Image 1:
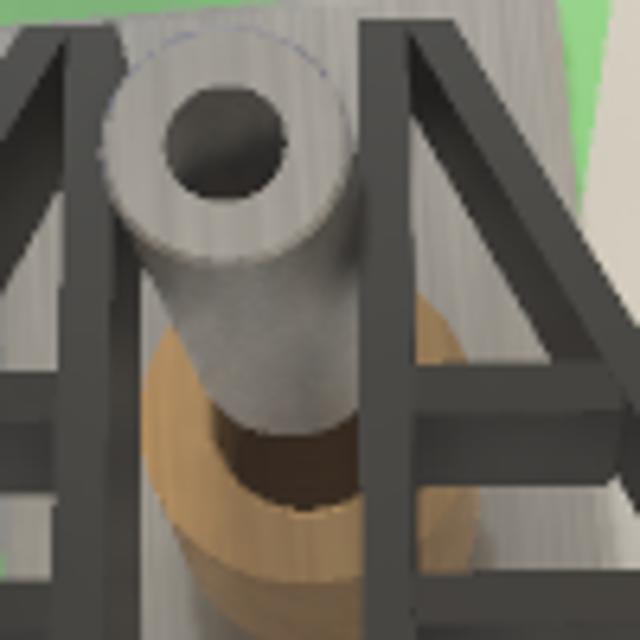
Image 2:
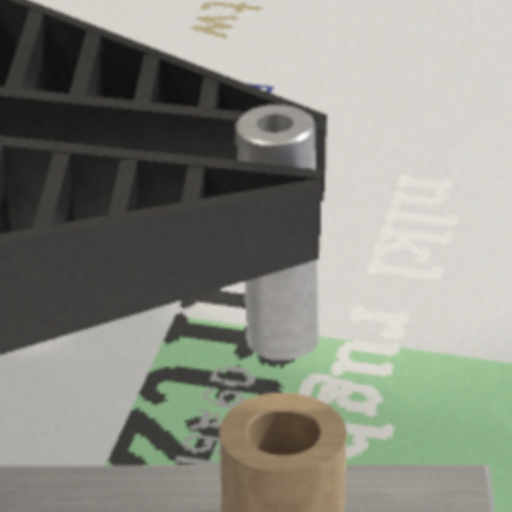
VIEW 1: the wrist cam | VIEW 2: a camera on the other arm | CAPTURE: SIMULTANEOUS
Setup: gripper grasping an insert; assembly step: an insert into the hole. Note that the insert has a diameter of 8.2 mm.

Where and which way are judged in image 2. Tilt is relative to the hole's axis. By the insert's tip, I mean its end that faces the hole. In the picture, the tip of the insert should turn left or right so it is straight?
left
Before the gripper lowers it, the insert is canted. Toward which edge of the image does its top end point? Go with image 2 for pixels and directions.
Left
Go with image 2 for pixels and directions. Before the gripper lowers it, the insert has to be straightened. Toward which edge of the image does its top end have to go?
Right
